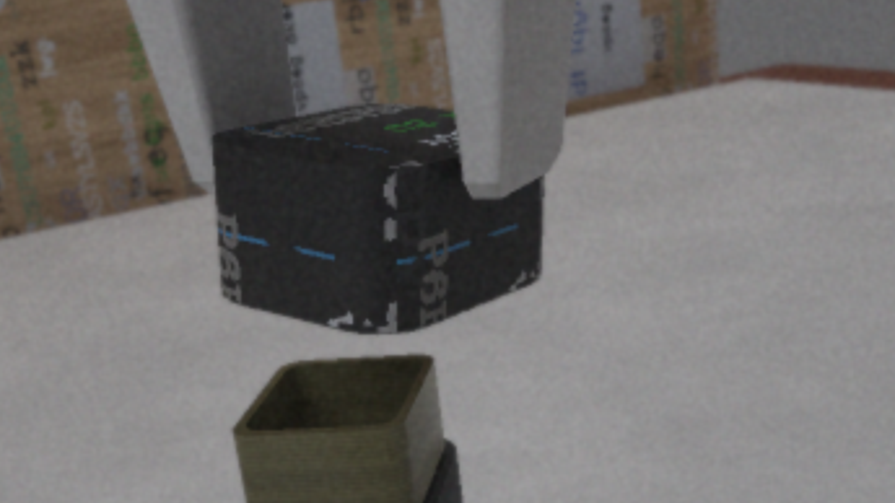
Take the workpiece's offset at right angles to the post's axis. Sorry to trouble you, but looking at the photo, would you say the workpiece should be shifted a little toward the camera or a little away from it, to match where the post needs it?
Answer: away
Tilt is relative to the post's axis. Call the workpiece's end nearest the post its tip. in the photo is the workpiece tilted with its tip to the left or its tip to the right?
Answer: left
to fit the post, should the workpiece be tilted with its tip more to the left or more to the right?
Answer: right
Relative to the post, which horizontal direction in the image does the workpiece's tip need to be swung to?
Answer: Right
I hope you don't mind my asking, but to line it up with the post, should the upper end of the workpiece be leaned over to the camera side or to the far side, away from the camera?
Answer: Far side
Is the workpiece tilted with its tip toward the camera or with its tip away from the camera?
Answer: It's tilted 2° with its tip away from the camera.
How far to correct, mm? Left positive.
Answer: 6.3 mm
